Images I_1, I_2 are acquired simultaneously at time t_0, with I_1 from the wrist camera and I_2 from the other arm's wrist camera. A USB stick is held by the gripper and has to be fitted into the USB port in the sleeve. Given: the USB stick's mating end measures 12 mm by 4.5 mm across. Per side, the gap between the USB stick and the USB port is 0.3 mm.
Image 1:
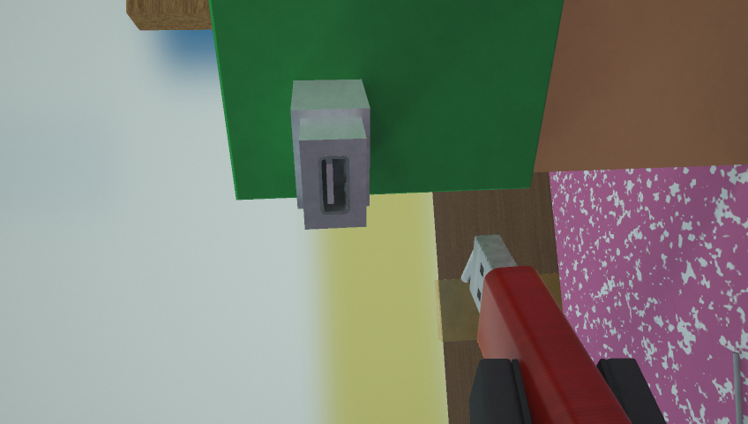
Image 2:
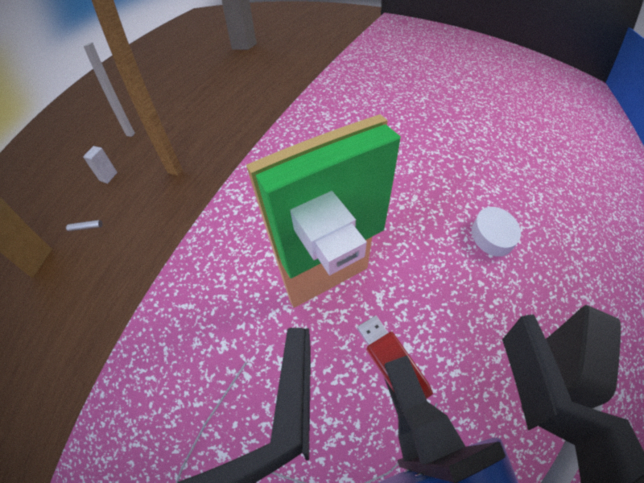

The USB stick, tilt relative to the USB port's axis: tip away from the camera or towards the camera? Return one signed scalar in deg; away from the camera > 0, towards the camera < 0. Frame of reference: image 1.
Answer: 0

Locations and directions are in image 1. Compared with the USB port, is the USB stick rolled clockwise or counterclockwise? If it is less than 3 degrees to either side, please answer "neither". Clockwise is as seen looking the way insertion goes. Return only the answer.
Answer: neither

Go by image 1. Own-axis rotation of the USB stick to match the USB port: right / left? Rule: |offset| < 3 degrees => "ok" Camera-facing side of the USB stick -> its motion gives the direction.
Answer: ok

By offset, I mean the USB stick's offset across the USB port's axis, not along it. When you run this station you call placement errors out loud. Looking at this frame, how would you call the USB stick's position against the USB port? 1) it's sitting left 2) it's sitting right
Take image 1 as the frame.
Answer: 2

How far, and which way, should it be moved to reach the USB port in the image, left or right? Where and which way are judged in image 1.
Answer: 24 mm left

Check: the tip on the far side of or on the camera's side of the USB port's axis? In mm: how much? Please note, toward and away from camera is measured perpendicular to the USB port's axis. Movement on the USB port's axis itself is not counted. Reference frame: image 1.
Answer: Far side, 10 mm
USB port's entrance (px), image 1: (334, 185)
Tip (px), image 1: (483, 262)
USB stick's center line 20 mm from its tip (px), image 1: (522, 341)
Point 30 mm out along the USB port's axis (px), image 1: (341, 268)
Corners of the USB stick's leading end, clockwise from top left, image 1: (474, 235), (499, 233), (492, 287), (469, 289)
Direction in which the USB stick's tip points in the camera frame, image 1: [-0.10, -0.50, 0.86]
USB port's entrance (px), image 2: (347, 259)
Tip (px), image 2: (366, 321)
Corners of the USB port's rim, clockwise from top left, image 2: (336, 262), (358, 250), (358, 256), (336, 267)
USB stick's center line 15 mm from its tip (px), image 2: (382, 344)
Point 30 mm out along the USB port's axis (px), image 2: (382, 307)
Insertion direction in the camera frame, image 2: [-0.49, -0.71, 0.50]
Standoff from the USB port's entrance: 26 mm
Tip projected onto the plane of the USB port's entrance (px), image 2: (341, 285)
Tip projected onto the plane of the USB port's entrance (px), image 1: (450, 195)

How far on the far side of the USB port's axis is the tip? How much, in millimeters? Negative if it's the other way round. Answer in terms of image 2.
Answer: 24
